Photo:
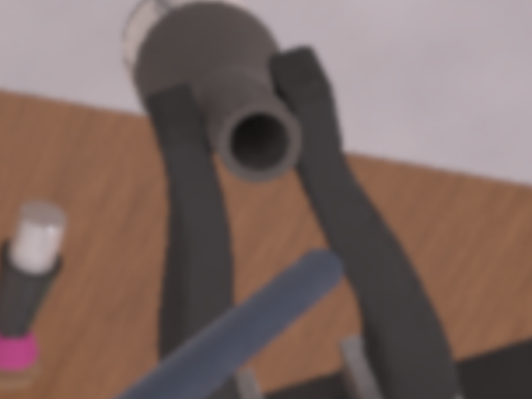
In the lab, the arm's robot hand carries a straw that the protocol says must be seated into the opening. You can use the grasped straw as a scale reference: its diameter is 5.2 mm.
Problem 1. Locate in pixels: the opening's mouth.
(259, 142)

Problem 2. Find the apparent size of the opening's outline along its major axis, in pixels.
62

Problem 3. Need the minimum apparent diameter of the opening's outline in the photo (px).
59

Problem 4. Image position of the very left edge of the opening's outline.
(228, 142)

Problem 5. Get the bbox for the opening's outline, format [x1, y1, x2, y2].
[228, 112, 289, 171]

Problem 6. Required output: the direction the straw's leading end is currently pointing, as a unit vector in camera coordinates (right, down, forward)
[0.50, -0.17, 0.85]

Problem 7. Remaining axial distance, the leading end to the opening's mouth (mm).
Unclear when looking along the axis: roughly 45 to 70 mm. A side view would help.

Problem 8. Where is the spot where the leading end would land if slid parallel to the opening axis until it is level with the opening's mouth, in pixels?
(256, 172)

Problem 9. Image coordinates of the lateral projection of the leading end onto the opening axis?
(326, 231)

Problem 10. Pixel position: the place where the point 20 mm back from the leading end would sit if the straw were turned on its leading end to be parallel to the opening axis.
(358, 323)

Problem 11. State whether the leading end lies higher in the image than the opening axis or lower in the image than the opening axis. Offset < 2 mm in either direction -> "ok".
Lower

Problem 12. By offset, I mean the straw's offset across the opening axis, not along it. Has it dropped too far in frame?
Yes

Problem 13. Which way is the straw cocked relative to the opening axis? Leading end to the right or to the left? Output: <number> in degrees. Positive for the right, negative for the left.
30

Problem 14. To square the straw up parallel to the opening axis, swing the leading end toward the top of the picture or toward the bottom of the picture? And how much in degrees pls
1° down

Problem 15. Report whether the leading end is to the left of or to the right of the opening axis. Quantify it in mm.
0 mm

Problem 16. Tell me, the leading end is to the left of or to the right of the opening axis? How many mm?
0 mm
